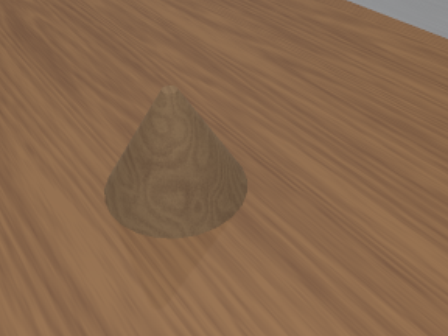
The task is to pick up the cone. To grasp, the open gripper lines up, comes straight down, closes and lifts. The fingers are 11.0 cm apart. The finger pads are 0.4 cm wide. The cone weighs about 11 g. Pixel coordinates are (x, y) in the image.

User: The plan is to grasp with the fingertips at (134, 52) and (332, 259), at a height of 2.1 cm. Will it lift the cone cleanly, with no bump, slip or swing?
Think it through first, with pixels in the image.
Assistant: Way in: clear.
The fingers overlap it by 0.5 cm from their tips.
They only catch its edge, so the first finger pushes it aside.
Answer: No
